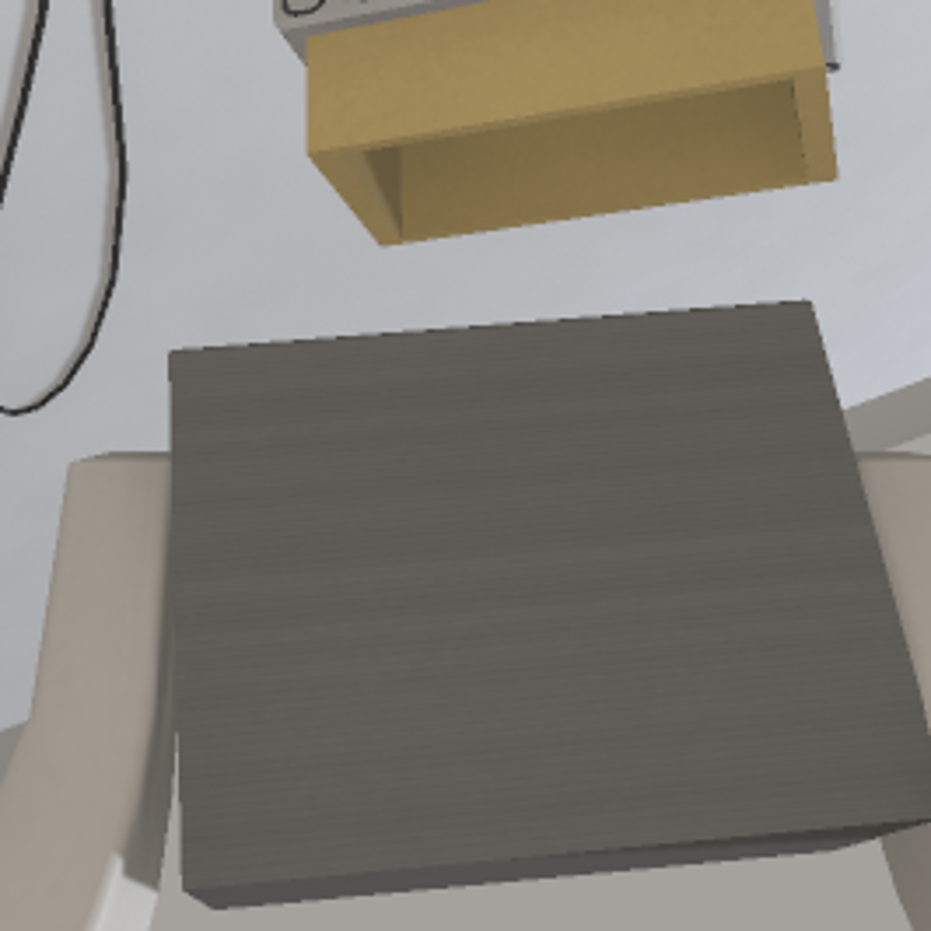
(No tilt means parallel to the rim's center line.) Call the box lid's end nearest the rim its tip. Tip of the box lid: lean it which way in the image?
Right
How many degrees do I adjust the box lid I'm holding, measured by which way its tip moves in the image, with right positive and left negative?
5°
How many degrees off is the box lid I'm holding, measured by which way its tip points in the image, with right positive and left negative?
-5°
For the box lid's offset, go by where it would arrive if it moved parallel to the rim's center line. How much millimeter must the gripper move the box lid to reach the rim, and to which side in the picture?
8 mm to the right
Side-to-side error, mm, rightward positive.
-8 mm
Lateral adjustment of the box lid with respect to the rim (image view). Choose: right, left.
Right
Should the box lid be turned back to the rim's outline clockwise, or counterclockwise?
counterclockwise
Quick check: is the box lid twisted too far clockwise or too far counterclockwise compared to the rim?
clockwise
